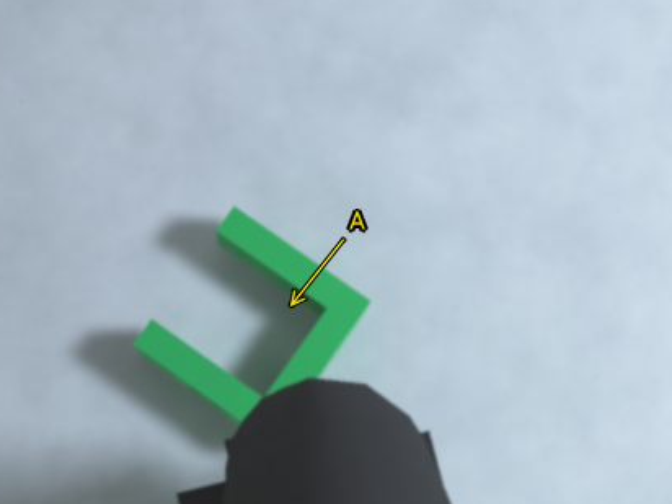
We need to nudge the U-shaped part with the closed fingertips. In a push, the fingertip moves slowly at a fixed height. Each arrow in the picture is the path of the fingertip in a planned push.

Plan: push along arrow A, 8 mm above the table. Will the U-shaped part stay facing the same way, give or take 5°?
Yes.
